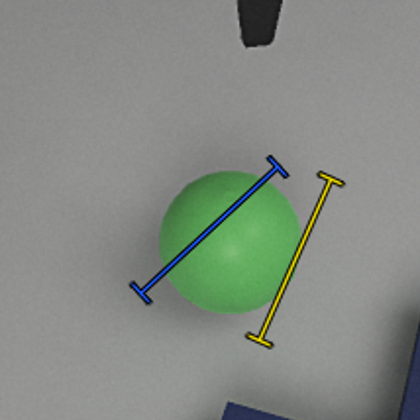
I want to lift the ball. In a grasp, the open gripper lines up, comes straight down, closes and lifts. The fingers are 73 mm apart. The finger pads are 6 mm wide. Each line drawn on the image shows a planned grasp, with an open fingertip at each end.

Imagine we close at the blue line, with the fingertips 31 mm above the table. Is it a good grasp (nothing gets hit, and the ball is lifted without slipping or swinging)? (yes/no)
yes
